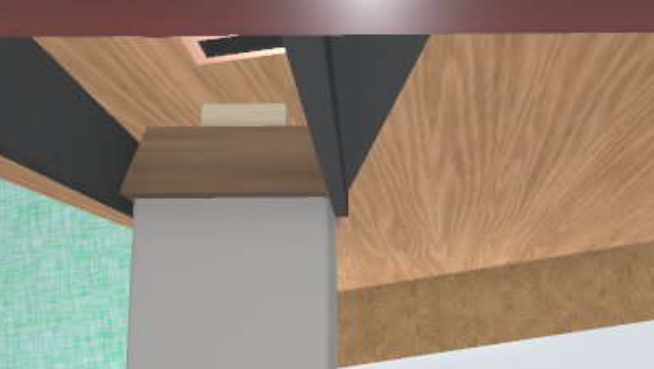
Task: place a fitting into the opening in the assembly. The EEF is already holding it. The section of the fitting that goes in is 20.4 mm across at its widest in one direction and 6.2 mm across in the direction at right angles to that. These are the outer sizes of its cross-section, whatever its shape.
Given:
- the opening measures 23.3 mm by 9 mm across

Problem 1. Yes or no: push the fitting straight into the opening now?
No. Tilt the fitting's back end 8 deg right, pivoting on its tip. Move the fitting 3 mm right and 2 mm away from the camera. Then push it straight in.
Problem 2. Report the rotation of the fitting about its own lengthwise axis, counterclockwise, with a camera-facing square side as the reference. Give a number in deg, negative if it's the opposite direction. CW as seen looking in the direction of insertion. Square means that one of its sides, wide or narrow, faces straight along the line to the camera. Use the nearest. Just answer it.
10
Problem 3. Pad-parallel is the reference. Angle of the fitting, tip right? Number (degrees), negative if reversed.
0
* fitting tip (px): x=246, y=107
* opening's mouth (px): x=249, y=43
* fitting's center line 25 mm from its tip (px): x=244, y=206
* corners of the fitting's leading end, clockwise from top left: x=204, y=104, x=284, y=103, x=286, y=111, x=209, y=112
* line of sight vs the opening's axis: 64 deg
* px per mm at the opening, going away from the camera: 1.8
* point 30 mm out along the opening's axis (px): x=264, y=155
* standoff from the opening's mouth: 18 mm
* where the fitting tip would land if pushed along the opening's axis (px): x=237, y=40
